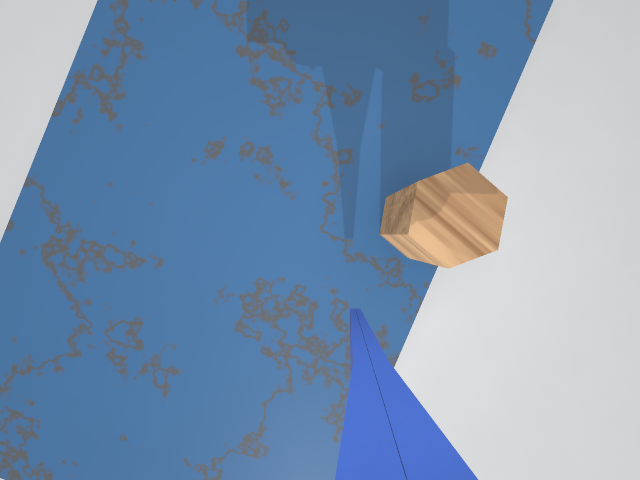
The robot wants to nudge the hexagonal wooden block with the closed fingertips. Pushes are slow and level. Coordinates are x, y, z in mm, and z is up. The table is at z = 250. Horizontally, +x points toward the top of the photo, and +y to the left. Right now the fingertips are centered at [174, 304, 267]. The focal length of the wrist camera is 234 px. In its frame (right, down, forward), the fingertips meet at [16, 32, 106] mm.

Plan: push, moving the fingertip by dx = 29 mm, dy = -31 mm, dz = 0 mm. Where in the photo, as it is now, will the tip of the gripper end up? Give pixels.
[423, 247]

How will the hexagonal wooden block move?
It slides, and turns counterclockwise by about 10° (seen from above).
